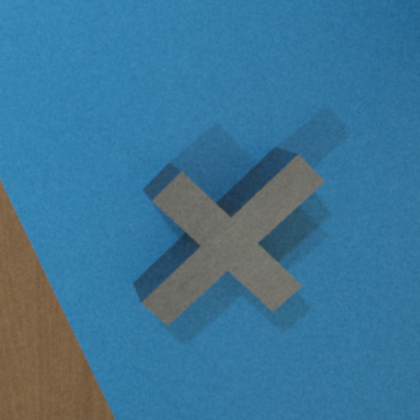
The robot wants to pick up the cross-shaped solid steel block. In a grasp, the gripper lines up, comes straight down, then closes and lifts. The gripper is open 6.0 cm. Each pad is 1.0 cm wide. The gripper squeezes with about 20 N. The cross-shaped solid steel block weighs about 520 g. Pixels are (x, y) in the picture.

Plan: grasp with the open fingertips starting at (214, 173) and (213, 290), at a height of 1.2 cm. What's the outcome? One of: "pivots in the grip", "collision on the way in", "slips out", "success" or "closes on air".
success
